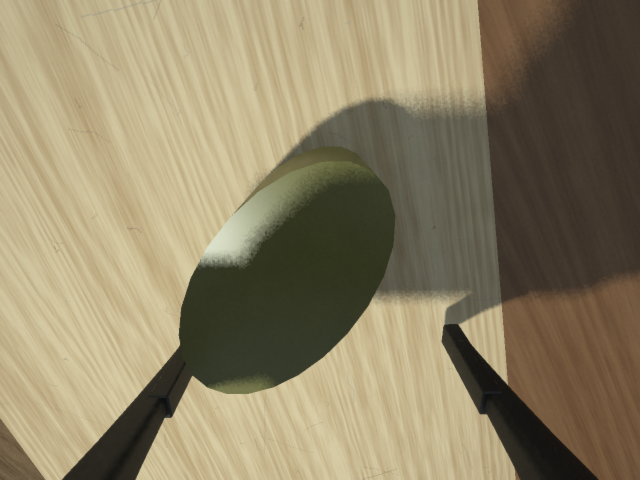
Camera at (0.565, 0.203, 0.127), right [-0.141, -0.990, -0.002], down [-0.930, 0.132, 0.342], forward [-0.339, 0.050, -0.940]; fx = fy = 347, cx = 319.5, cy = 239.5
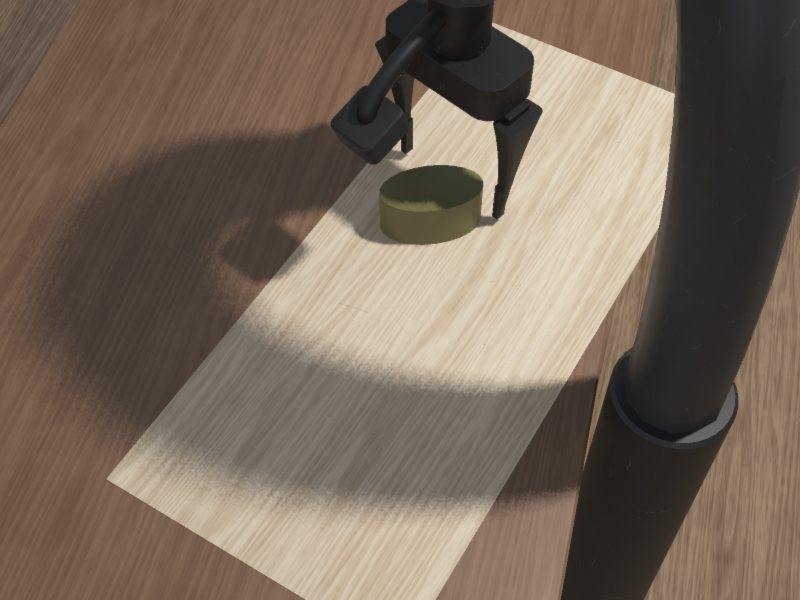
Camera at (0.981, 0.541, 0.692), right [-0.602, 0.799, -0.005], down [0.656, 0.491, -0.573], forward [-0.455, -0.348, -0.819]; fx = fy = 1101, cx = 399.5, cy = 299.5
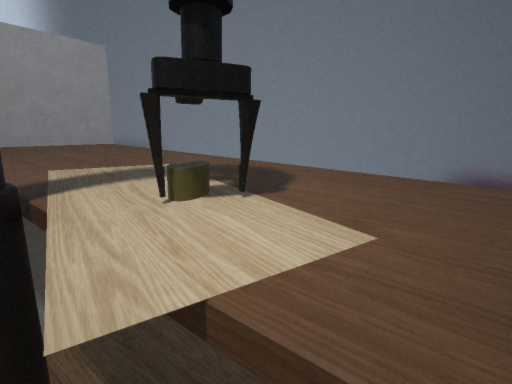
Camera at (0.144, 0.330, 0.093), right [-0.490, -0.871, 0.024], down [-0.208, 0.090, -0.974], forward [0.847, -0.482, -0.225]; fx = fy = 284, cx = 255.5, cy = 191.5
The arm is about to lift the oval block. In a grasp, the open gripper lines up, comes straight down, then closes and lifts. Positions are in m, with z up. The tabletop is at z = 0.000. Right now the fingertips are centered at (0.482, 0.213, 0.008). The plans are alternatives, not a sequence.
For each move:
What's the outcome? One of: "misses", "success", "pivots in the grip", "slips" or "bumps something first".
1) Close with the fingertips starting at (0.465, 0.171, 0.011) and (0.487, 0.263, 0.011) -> misses
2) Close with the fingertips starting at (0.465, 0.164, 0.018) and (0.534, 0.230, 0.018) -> bumps something first
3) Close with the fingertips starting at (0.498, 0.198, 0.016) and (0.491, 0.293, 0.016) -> slips
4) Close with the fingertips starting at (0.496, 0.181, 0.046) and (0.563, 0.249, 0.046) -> misses
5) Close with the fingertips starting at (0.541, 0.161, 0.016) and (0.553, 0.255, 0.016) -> slips
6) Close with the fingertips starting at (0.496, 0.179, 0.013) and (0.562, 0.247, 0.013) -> success
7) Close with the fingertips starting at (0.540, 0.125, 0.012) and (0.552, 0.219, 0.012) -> bumps something first
